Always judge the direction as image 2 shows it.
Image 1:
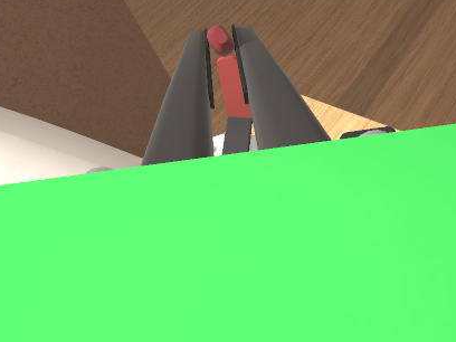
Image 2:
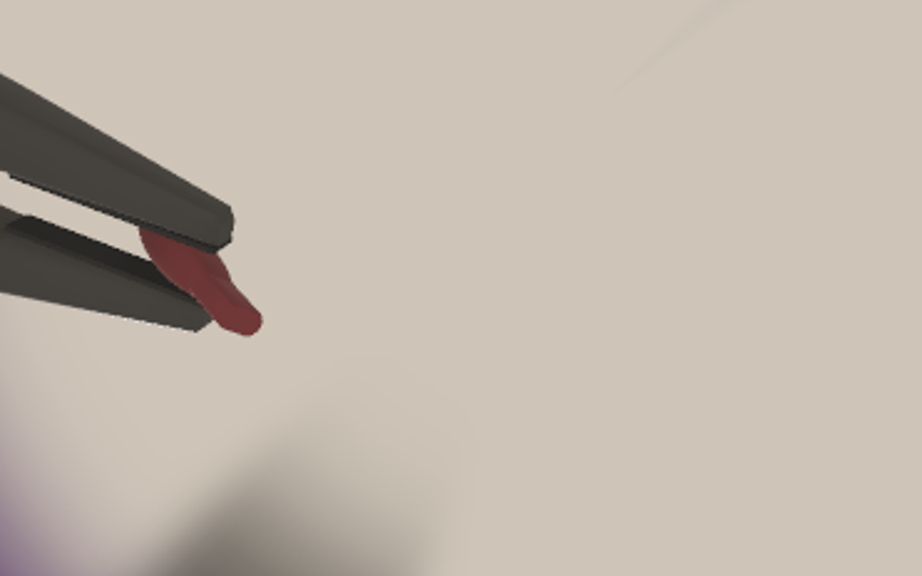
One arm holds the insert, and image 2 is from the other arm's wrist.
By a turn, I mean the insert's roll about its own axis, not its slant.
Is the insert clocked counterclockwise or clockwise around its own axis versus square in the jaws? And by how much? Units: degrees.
Clockwise, 25°
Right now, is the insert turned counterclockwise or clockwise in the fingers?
Clockwise
